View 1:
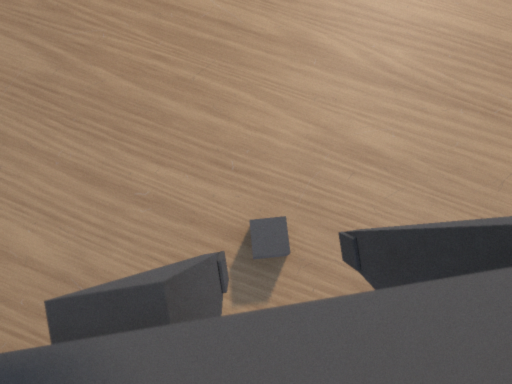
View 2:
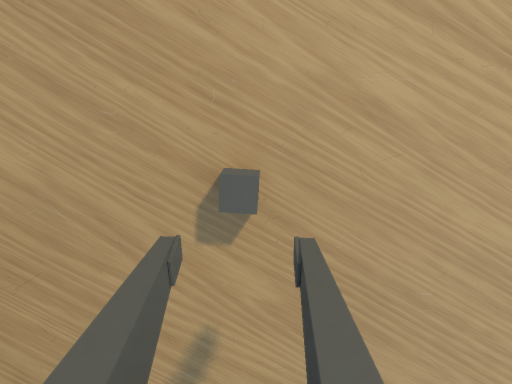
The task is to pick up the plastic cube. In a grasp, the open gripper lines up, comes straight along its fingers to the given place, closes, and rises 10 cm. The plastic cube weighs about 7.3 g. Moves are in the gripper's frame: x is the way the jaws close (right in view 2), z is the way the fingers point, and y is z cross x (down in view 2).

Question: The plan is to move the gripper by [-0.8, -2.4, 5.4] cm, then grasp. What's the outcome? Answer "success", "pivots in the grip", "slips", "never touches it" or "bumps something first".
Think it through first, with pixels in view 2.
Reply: Open fingertips: [181, 148] and [274, 148]
Their height above the table: 1.5 cm
Way in: clear.
Between the pads: nothing. They close 0.5 cm to the side of it.
Answer: never touches it

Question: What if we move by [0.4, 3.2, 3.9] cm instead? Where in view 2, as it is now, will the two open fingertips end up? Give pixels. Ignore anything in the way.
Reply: [206, 255] and [294, 256]

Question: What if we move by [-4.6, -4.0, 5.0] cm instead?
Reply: [101, 120] and [198, 121]

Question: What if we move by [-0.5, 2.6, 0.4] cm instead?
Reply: [178, 286] and [281, 288]

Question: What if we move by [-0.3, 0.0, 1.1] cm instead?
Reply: [179, 232] and [285, 233]

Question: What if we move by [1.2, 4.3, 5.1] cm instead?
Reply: [224, 257] and [308, 258]

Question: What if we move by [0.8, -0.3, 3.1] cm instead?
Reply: [209, 205] and [307, 206]

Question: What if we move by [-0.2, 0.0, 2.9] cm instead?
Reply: [188, 212] and [286, 213]

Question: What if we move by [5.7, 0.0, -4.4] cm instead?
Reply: [328, 323] and [472, 325]
